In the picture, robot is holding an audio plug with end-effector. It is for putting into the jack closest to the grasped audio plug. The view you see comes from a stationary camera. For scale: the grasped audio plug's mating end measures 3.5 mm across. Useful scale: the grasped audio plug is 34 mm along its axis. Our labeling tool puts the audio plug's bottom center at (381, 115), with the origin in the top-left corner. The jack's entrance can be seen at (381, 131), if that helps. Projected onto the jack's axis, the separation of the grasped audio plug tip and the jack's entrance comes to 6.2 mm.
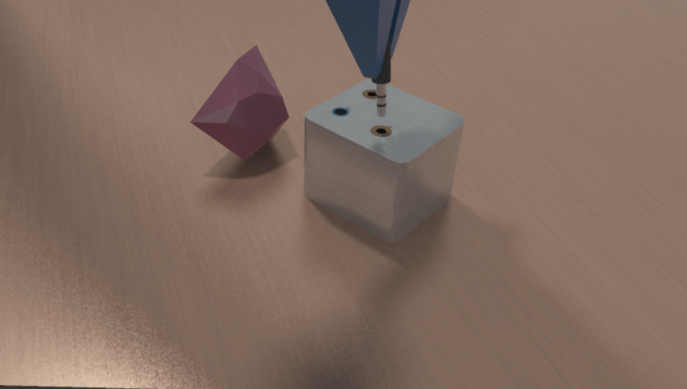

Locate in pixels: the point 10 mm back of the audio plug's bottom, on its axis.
(381, 90)
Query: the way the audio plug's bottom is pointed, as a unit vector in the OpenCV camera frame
[0.04, 0.82, 0.57]
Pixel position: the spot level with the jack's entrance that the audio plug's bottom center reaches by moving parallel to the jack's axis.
(380, 129)
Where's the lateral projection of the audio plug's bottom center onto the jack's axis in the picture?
(382, 116)
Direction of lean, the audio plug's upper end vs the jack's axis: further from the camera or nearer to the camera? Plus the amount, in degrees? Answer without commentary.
2 degrees further
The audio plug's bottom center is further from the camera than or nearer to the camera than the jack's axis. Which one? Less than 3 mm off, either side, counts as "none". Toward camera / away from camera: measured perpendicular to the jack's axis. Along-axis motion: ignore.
none
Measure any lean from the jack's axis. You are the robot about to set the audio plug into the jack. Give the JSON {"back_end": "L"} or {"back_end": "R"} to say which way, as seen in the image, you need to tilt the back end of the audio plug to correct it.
{"back_end": "R"}
